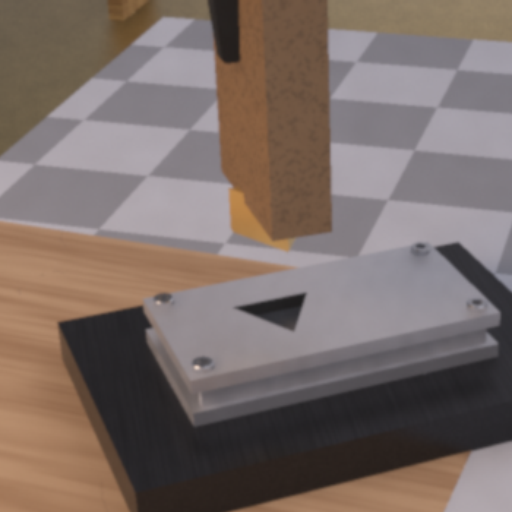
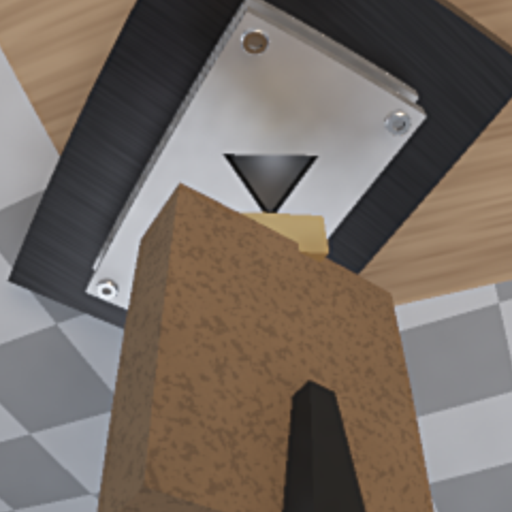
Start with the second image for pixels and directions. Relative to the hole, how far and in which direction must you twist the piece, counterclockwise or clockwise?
Twist it 3° counterclockwise.

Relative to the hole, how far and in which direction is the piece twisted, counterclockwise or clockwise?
It's twisted 3° clockwise.

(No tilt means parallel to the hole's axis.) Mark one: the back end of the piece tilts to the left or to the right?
right

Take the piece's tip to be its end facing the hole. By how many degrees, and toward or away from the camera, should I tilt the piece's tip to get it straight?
2 degrees, away from the camera.
